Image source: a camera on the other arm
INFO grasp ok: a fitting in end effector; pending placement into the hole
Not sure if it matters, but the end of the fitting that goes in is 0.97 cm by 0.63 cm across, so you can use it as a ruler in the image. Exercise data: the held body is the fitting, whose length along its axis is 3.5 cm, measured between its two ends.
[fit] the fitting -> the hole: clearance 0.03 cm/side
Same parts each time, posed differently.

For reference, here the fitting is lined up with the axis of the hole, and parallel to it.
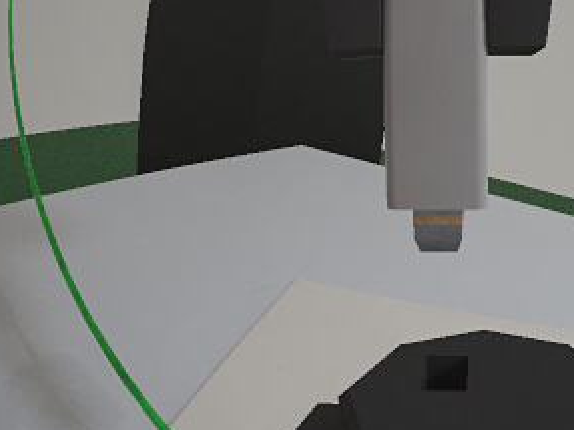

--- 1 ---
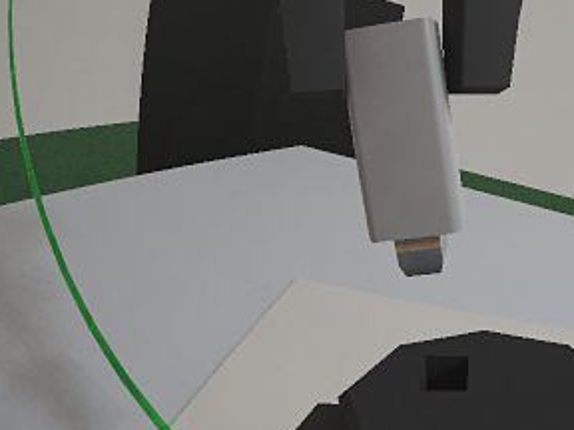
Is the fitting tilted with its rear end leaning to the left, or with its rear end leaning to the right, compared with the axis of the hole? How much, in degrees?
Left, 7.2°

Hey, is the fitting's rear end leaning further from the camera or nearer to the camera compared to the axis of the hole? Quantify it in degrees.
Further, 0.8°

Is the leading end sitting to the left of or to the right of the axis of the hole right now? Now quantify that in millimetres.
Left, 2.2 mm
